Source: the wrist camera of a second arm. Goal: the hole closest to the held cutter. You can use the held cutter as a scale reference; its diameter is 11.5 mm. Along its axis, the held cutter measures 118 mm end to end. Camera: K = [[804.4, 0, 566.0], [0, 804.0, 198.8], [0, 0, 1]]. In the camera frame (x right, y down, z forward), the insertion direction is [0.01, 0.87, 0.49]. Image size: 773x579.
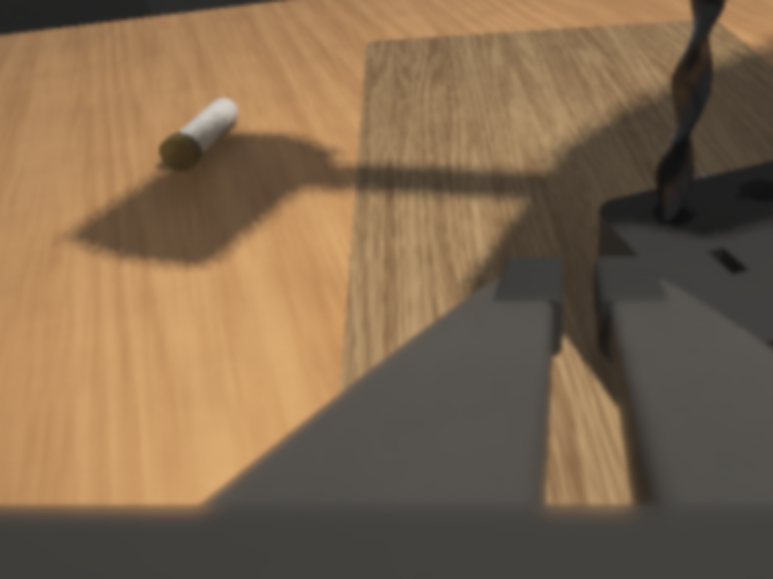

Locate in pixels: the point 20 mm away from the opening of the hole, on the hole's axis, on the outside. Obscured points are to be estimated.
[677, 154]
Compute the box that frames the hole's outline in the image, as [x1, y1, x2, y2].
[654, 203, 693, 223]
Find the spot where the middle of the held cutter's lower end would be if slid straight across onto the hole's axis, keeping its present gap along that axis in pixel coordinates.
[673, 212]
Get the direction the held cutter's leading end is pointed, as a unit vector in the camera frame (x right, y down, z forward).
[-0.10, 0.87, 0.48]
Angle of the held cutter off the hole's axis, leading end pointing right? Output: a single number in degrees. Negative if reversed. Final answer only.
-6.1
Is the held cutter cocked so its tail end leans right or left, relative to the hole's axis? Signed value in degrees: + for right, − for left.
6.1
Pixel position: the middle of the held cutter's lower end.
[667, 211]
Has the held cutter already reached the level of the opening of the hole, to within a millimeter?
yes
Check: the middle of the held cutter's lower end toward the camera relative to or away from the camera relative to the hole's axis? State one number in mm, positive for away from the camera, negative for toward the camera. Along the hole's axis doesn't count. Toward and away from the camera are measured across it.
0.3
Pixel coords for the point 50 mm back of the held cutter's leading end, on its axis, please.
[697, 53]
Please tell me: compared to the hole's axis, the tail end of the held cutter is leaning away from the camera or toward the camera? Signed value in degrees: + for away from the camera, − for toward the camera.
1.3
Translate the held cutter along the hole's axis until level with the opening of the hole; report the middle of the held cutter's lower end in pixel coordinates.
[667, 212]
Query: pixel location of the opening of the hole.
[673, 213]
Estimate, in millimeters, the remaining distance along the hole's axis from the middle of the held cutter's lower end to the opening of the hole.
0.4 mm
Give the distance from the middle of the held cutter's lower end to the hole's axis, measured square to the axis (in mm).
2.0 mm
